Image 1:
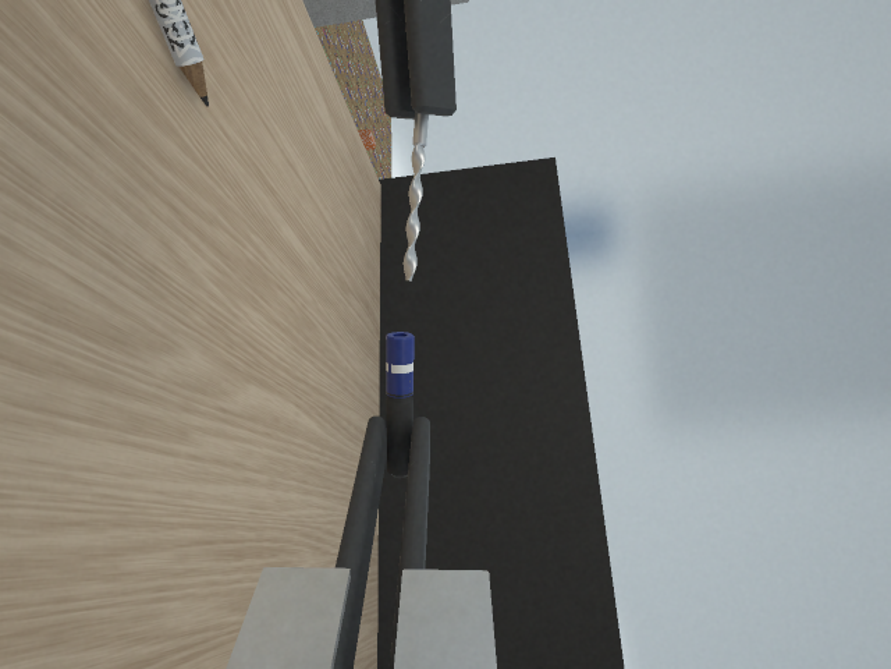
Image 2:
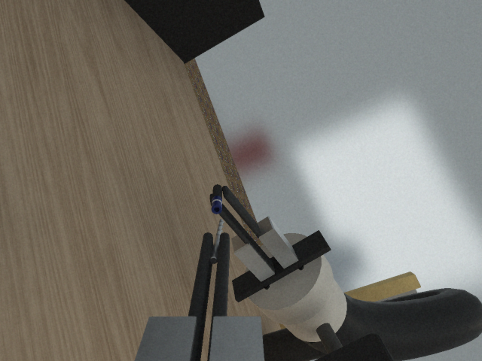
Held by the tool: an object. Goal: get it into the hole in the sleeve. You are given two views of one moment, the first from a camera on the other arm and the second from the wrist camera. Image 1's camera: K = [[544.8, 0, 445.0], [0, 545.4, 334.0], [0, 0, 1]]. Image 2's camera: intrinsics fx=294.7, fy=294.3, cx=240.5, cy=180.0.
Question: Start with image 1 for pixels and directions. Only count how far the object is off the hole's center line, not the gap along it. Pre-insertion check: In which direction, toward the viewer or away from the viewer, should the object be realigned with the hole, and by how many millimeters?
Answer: Away from the viewer, 3 mm

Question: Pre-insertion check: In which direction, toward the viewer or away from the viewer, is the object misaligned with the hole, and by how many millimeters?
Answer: Toward the viewer, 3 mm

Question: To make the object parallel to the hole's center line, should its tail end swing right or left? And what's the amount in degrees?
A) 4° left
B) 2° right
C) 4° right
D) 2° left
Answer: A

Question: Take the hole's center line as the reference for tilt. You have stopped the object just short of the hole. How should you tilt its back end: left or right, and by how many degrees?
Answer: Left, 4°

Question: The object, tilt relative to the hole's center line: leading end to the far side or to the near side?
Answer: Near side

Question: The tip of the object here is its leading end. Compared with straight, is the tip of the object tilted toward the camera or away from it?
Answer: The tip is tilted 11° toward the camera.
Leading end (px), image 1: [408, 280]
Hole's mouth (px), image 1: [399, 334]
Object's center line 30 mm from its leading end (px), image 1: [419, 150]
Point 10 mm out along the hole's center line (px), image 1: [399, 294]
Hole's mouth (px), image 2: [216, 209]
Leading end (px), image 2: [222, 221]
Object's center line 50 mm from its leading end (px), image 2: [214, 254]
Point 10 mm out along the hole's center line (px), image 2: [216, 216]
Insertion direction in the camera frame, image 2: [-0.06, -0.35, 0.94]
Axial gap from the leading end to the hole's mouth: 14 mm
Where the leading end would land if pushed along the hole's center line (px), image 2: [222, 210]
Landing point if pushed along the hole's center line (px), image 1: [408, 337]

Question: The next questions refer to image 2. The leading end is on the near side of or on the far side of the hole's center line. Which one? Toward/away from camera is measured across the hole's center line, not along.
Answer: Far side

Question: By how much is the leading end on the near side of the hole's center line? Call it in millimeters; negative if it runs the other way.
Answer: -1

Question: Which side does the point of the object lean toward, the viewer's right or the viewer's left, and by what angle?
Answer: The viewer's right, 4°
